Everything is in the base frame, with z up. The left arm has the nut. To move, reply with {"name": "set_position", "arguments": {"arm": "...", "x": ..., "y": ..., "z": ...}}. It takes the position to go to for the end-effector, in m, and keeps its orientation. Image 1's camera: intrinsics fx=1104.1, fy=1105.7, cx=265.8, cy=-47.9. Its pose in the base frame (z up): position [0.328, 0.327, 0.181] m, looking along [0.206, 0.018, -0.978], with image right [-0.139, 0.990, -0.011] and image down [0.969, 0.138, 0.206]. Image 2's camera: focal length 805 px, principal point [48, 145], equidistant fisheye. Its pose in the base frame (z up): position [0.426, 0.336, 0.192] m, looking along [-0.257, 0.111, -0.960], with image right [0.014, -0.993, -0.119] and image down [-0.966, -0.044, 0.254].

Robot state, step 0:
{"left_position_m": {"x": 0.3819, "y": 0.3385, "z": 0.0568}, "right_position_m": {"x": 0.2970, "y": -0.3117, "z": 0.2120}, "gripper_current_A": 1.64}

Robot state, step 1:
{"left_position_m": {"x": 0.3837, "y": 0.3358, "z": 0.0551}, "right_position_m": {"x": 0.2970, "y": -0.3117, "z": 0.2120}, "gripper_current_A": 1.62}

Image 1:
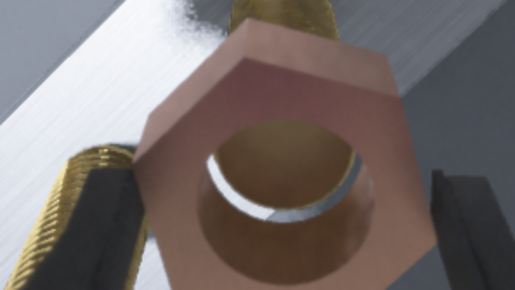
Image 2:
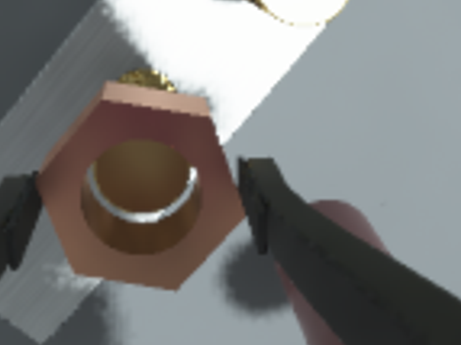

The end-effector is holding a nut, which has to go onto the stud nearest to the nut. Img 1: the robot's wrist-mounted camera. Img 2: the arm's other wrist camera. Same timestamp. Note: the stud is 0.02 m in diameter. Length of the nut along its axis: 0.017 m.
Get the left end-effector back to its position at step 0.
{"name": "set_position", "arguments": {"arm": "left", "x": 0.3819, "y": 0.3385, "z": 0.0568}}
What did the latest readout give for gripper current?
1.62 A
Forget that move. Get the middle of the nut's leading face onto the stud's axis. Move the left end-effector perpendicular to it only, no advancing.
{"name": "set_position", "arguments": {"arm": "left", "x": 0.3837, "y": 0.3358, "z": 0.0551}}
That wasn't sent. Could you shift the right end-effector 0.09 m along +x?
{"name": "set_position", "arguments": {"arm": "right", "x": 0.3870, "y": -0.3117, "z": 0.2120}}
